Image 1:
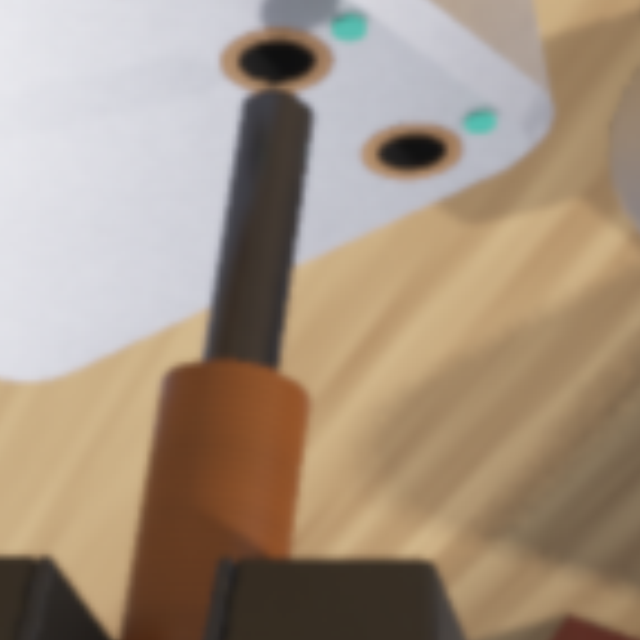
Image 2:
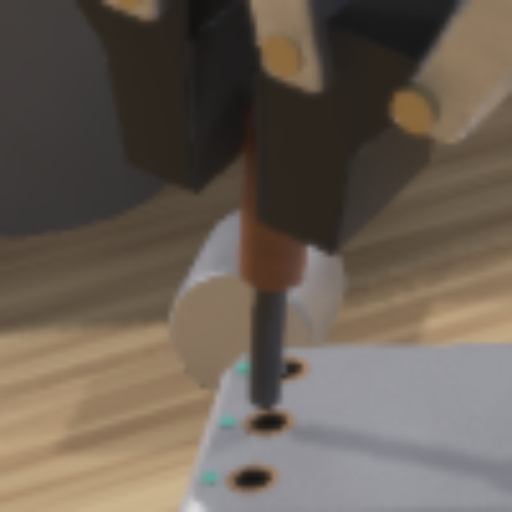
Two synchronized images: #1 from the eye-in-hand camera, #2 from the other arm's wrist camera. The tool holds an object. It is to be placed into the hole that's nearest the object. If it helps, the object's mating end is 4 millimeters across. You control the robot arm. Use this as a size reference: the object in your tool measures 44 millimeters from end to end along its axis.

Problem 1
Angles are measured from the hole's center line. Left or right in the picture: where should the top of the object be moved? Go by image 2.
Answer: Left

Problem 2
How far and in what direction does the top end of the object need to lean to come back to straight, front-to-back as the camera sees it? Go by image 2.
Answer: 8° away from the camera

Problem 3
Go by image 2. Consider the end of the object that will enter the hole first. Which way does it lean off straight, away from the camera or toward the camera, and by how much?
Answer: Away from the camera, 8°

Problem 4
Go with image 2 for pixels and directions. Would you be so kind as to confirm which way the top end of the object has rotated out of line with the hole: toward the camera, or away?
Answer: Toward
